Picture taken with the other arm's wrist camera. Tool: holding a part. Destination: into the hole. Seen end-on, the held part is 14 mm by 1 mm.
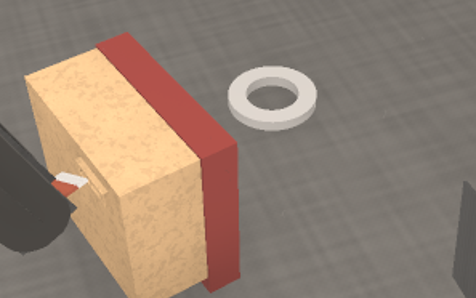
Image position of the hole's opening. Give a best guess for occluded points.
(89, 183)
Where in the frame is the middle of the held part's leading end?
(74, 176)
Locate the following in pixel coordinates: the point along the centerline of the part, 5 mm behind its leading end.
(62, 185)
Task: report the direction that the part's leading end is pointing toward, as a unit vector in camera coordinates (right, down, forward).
[0.68, -0.57, 0.46]
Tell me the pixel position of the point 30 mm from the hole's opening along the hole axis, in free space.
(1, 223)
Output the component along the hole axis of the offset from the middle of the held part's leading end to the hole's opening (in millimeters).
4.6
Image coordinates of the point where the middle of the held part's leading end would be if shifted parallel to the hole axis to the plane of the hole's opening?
(88, 170)
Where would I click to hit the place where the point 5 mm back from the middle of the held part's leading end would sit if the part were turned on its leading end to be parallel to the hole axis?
(60, 183)
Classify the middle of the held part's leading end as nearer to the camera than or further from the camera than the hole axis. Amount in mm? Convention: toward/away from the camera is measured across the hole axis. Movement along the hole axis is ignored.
5.4 mm nearer
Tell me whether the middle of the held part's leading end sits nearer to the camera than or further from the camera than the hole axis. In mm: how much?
5.4 mm nearer
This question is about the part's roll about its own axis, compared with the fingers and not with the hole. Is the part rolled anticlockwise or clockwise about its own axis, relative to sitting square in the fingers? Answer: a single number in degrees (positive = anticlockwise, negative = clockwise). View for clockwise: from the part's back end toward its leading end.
22
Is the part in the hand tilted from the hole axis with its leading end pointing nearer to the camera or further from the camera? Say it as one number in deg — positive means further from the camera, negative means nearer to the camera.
11
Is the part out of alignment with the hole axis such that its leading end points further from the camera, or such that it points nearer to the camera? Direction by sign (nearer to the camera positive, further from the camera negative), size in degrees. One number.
-11
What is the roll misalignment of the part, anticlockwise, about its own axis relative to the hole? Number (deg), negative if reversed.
22
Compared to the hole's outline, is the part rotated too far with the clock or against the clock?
against
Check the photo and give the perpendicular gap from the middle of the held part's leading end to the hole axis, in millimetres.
6.6
